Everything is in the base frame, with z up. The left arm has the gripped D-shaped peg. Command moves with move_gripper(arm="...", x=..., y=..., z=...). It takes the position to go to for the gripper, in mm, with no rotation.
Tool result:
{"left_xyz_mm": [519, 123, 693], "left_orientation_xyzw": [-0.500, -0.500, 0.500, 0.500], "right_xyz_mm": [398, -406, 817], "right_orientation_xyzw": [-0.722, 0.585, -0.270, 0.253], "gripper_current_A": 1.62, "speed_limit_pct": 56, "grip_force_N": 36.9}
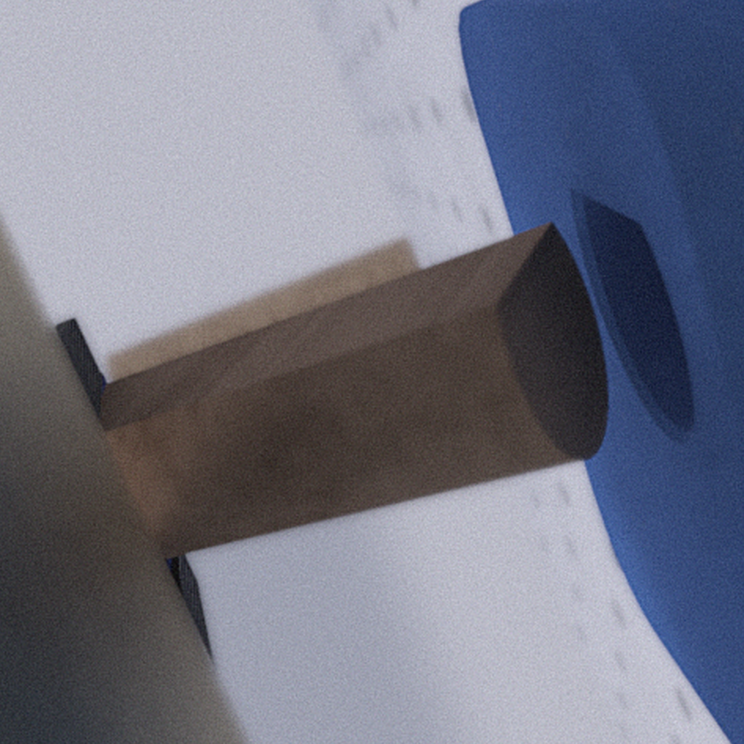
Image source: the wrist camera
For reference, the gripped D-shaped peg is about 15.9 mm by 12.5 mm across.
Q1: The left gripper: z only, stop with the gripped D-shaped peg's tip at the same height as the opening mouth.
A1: move_gripper(arm="left", x=519, y=123, z=688)
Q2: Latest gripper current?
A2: 1.62 A
